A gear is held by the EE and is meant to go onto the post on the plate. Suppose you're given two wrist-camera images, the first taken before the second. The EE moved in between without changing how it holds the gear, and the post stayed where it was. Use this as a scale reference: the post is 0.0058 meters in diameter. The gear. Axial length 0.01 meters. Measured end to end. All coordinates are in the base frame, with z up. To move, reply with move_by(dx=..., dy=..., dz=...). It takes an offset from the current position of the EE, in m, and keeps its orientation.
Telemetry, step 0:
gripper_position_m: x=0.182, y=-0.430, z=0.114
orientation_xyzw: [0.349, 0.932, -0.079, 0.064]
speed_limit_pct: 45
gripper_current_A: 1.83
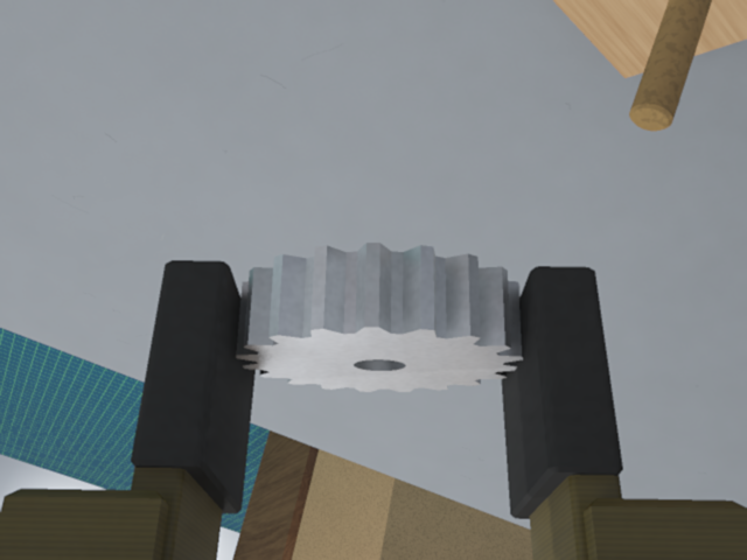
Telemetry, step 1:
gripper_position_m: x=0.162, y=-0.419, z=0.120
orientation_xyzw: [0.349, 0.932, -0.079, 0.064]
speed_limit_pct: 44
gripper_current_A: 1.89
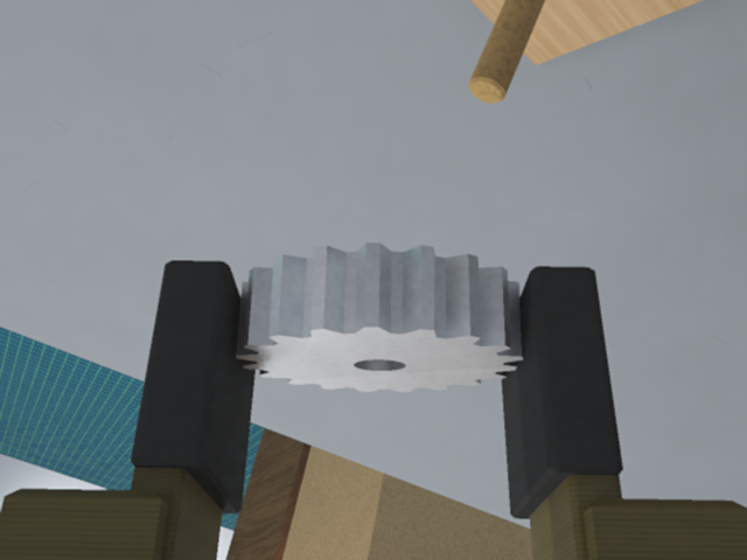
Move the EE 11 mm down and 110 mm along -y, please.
move_by(dx=0.000, dy=-0.110, dz=-0.011)
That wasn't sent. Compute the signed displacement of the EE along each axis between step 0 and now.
x=-0.020, y=0.011, z=0.006
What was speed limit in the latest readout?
44%
